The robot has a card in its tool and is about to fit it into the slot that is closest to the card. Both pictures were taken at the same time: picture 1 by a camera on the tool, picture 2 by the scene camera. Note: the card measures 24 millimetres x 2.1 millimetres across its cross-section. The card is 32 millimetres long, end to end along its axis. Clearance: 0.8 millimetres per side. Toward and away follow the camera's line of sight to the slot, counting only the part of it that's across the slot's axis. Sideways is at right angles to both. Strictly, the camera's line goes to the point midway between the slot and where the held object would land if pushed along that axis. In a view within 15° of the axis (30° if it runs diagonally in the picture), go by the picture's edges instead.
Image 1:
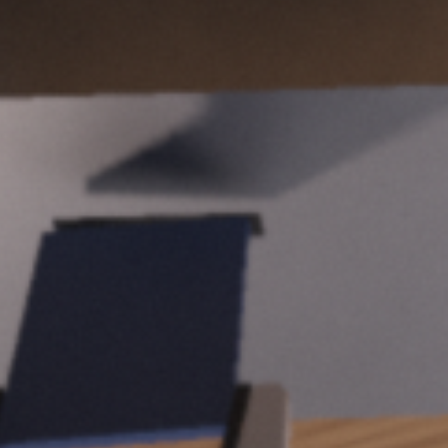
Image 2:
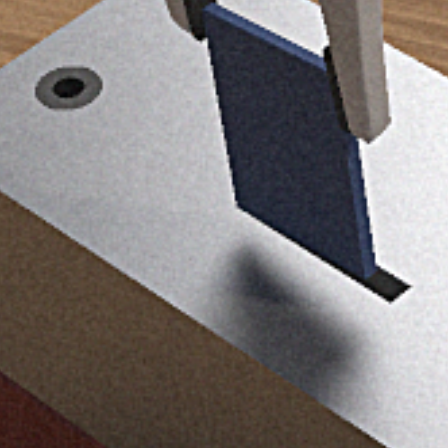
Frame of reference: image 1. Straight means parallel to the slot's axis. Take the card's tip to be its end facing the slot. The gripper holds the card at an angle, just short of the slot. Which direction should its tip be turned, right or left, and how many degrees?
Right, 5 degrees

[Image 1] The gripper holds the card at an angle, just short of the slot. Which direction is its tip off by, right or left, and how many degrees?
Left, 5 degrees

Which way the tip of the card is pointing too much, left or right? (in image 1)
It points too much to the left.

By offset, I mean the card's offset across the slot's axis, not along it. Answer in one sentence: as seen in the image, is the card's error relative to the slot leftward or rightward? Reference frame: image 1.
Its error is leftward.

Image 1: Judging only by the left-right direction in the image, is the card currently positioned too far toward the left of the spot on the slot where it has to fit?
Yes

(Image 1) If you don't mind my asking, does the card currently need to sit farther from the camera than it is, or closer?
farther

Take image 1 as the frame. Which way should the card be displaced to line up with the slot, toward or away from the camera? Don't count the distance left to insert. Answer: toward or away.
away
